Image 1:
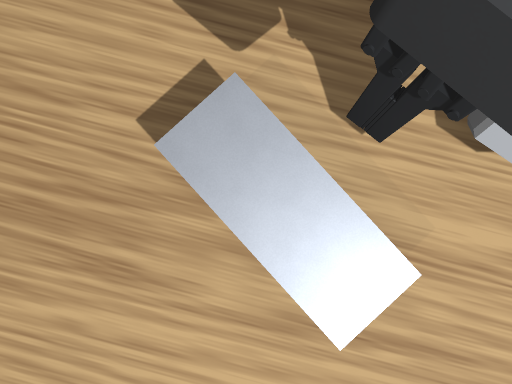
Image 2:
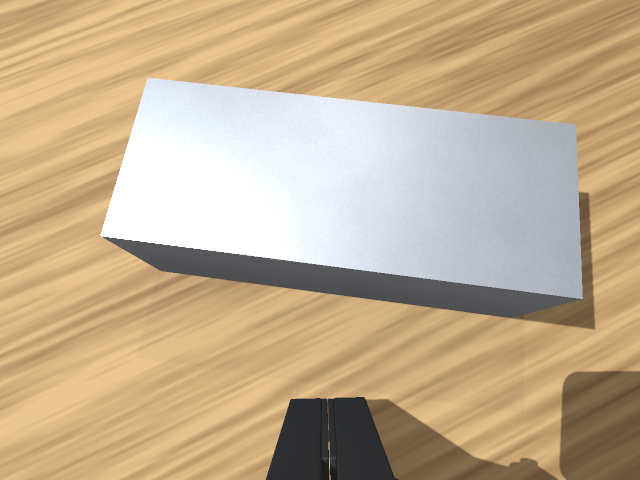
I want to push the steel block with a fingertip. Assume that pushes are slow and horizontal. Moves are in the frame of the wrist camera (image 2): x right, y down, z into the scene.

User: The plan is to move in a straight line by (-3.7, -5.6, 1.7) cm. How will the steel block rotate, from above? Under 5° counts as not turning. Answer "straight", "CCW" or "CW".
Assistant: CW

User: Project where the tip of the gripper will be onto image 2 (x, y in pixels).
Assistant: (215, 225)

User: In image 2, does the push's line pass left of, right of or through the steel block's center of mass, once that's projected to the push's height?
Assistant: Left of it
